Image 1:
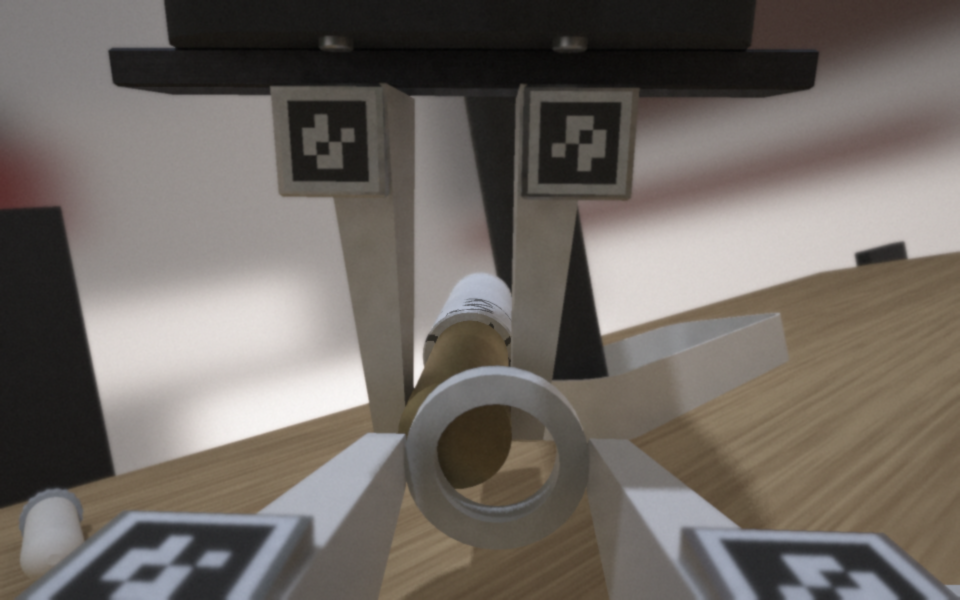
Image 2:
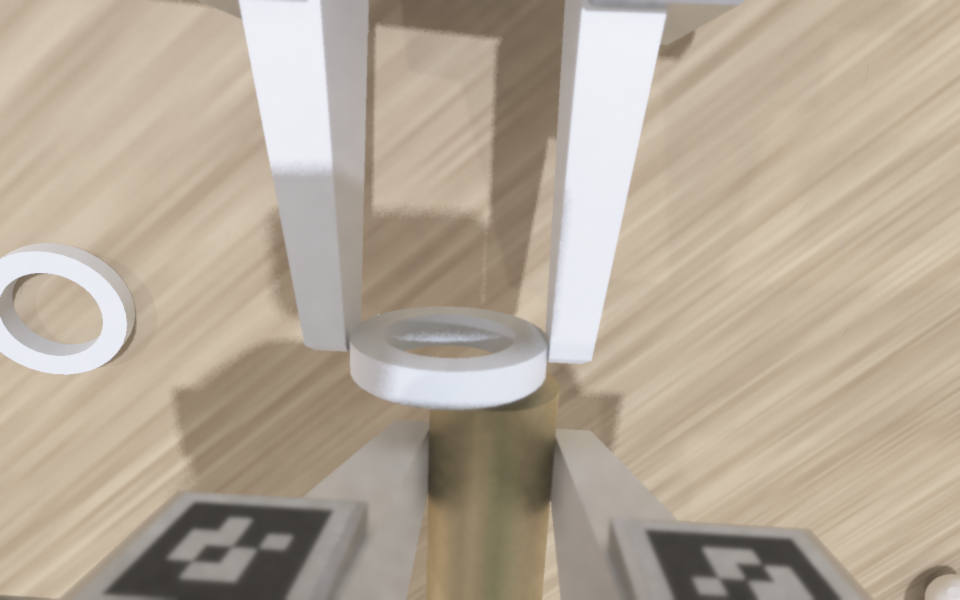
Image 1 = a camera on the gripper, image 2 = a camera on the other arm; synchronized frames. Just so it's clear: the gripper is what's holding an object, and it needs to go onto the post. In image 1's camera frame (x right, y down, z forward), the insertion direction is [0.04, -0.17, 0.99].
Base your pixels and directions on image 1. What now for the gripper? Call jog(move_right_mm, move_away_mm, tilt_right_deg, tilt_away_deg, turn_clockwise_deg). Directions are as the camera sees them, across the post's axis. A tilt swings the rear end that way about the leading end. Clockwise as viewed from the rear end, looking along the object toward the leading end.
jog(-7.6, -1.3, 0, 0, 0)
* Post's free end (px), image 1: [454, 435]
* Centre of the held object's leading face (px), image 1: [496, 450]
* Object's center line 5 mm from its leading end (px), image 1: [496, 462]
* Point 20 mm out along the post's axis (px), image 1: [444, 488]
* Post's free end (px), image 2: [494, 382]
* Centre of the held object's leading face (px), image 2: [448, 367]
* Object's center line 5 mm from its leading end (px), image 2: [449, 338]
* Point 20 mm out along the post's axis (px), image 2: [500, 257]
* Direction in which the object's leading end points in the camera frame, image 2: [-0.04, 0.96, 0.28]
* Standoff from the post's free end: 1 mm
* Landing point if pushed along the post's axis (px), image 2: [448, 375]
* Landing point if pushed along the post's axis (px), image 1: [496, 447]
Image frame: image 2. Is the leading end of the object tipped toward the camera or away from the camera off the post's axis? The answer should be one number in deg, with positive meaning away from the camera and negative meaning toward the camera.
0.0
